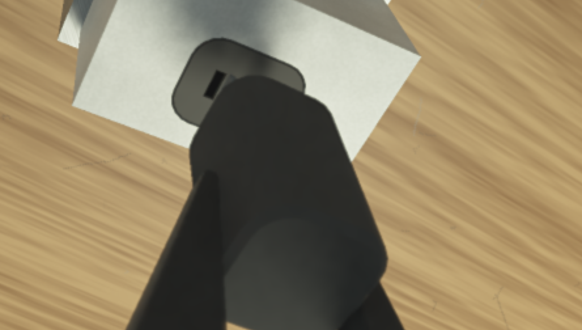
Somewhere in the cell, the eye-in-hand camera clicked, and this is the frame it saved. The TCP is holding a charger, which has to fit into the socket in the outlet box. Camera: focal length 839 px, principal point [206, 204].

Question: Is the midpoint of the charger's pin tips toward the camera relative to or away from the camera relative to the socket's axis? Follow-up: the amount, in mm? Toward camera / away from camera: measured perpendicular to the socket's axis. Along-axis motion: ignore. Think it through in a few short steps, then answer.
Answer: Tip at [250, 96], socket at [238, 94]
Gap along the axis ≈ 7.6 mm
Pushed straight in, it lands at [246, 81]
Its miss has a component of 10.9 px toward the camera
Scale that way ≈ 3.74 px/mm
Offset = 10.9 / 3.74 = 2.9 mm
Final answer: toward, 2.9 mm
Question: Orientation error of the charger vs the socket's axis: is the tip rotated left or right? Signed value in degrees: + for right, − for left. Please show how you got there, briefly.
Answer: Tip at [250, 96]
50 mm back along its center line: [283, 229]
If it were straight, that would be at [283, 229]
The difference has a component of 0.0 px right
At about 5.57 px/mm, that's 0.0 / 5.57 = 0.0 mm
Its tail end leans asin(0.0 / 50) = 0° that way
Final answer: 0
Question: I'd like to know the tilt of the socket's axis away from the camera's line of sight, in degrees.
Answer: 29 deg
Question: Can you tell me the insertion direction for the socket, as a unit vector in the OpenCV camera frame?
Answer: [-0.08, -0.58, 0.81]
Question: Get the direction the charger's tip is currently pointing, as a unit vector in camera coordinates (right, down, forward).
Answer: [-0.08, -0.58, 0.81]
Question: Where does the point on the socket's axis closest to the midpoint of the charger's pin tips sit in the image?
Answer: [242, 110]
